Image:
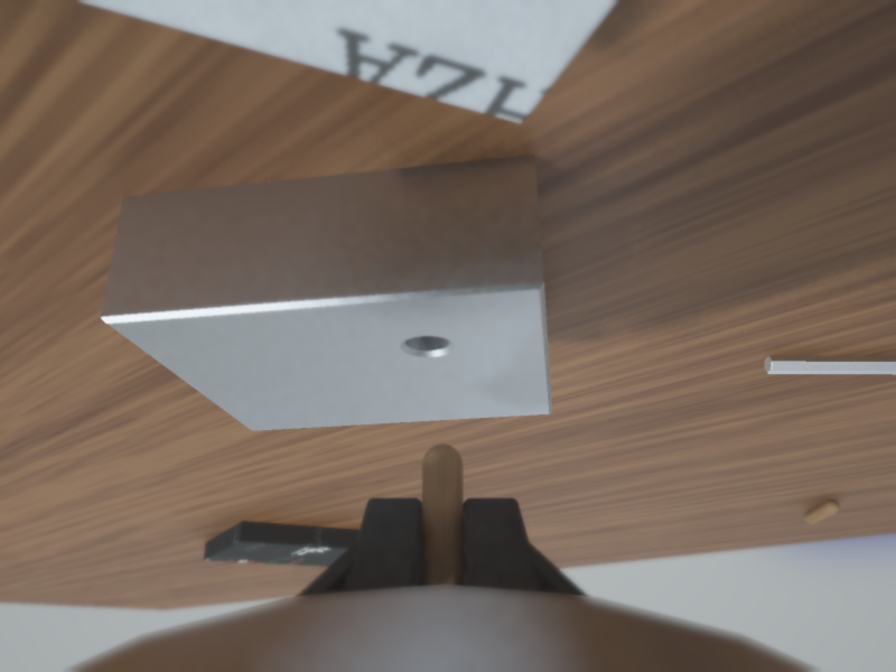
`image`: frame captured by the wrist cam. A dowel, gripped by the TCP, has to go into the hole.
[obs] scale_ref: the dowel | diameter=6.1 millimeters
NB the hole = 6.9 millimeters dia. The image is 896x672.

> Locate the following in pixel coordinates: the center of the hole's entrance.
[427, 346]

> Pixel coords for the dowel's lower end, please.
[442, 444]

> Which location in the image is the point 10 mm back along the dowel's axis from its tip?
[442, 511]

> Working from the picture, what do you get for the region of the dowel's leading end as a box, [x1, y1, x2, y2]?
[433, 442, 451, 446]

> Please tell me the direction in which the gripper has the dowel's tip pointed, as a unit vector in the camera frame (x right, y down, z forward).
[0.00, -0.93, 0.36]

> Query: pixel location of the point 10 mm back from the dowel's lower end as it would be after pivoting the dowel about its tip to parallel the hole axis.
[443, 510]

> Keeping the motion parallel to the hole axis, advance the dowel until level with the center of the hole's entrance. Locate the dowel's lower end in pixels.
[441, 358]

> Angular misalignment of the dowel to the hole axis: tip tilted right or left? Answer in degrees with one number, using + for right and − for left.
1

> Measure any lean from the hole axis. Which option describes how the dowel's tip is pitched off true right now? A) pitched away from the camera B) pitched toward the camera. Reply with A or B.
B

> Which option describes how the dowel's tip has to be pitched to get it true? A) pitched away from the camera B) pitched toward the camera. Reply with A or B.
A

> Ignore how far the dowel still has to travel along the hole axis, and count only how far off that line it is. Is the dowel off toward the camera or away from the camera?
away from the camera

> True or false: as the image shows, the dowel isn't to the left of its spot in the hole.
True

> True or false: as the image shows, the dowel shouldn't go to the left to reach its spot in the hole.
False
